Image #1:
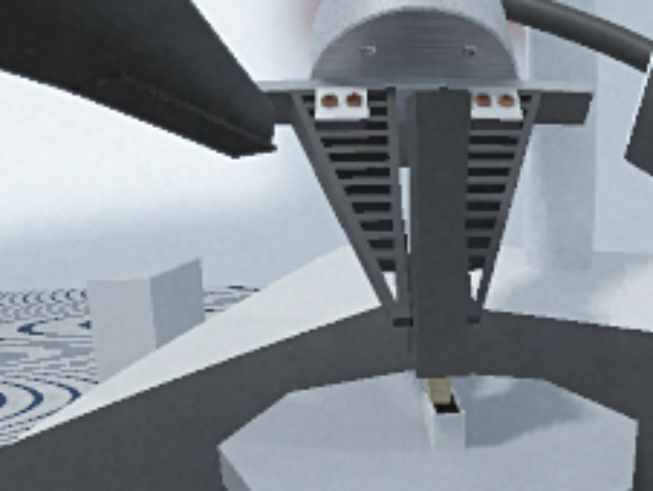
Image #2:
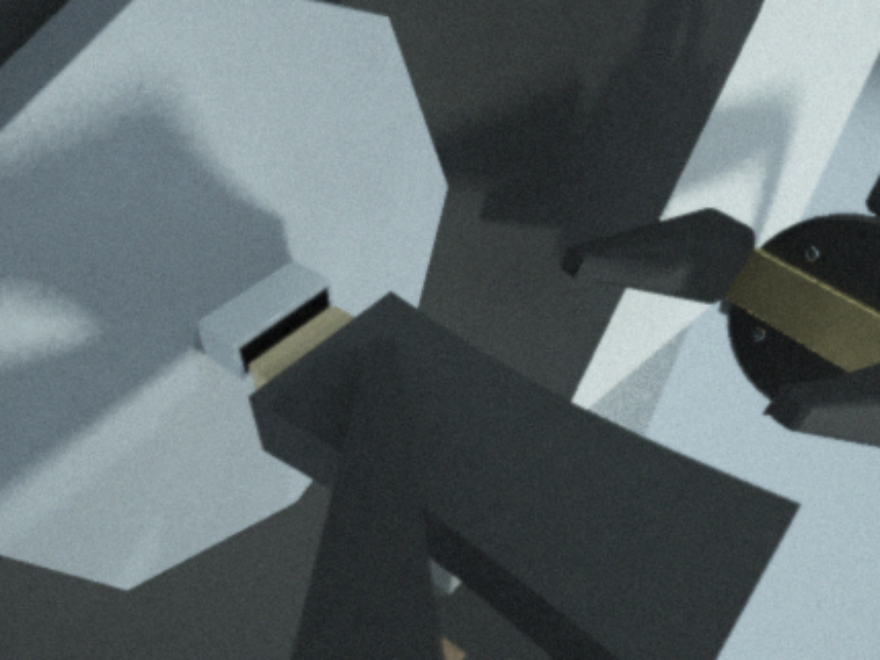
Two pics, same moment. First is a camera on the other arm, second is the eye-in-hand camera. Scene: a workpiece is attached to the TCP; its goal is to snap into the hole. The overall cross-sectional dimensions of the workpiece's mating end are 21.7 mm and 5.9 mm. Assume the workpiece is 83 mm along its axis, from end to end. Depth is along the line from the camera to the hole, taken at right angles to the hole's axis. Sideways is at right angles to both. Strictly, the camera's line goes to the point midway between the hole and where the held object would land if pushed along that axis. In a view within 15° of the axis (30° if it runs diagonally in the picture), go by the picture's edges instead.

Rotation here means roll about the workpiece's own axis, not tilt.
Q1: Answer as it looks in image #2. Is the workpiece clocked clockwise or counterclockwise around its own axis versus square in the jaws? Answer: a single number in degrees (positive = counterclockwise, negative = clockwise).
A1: 0.0
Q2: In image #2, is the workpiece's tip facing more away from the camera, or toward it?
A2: Away
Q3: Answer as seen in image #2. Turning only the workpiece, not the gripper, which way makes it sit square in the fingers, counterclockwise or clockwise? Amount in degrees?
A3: 0.0°
